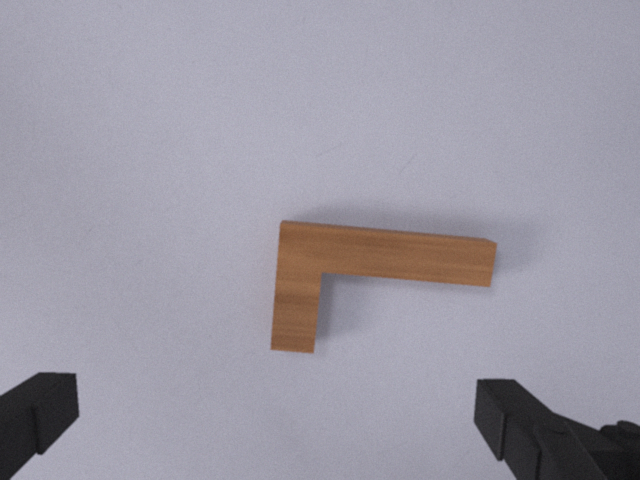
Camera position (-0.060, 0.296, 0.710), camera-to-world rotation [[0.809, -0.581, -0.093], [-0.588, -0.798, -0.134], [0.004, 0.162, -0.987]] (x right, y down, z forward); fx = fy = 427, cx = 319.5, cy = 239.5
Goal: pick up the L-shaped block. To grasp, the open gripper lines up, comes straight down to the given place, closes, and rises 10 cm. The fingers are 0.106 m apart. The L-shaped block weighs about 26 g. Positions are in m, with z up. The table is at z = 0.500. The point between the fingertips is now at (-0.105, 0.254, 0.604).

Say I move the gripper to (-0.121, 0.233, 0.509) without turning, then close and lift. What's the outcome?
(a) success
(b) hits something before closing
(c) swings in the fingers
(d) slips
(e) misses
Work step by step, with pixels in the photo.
Open fingertips: (187, 343) and (400, 346)
Their height above the table: 0.009 m
Way in: clear.
The fingers overlap it by 0.005 m from their tips.
Width at the pads: 0.021 m
Once gripped, the pads press on it head-on.
Weight: about 26 g
Center of mass: (358, 268), 0.049 m horizontally from the middle of where it's gripped
The pads can hold that.
Answer: a

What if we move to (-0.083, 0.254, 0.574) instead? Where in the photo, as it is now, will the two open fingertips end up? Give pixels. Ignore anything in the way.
(177, 312) and (495, 317)

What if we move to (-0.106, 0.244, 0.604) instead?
(98, 423) and (489, 429)

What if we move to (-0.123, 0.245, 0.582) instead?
(92, 409) and (417, 414)

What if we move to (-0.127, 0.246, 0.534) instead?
(141, 352) and (383, 355)
